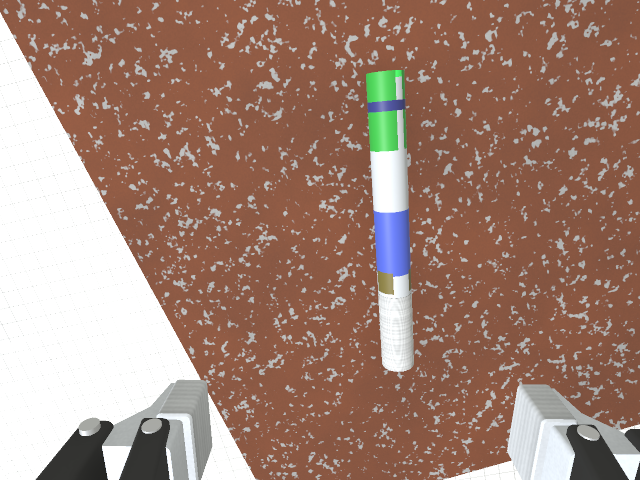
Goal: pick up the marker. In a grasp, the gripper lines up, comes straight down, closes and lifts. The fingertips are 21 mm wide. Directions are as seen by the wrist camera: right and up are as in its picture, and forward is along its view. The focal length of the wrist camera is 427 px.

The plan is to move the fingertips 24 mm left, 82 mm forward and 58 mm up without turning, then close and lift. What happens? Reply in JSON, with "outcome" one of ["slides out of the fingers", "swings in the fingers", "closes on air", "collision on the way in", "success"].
{"outcome": "collision on the way in"}
